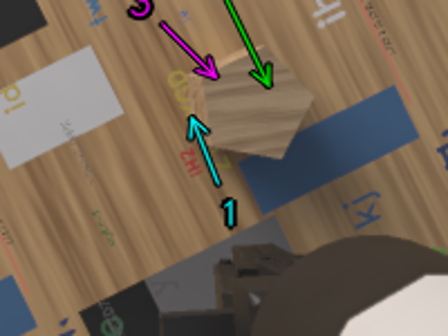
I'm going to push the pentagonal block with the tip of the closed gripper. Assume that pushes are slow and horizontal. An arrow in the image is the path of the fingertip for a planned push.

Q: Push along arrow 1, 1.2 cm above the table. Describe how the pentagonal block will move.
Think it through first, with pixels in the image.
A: The push goes from (218, 183) to (192, 118).
In the image, it goes mostly up.
The center of mass is at (244, 103). Projected to the push's height, it's at (240, 102).
The push's line passes left of the center of mass.
Pushing up, left of the center of mass, turns it clockwise.
Answer: It slides, and turns clockwise by about 35° (seen from above).
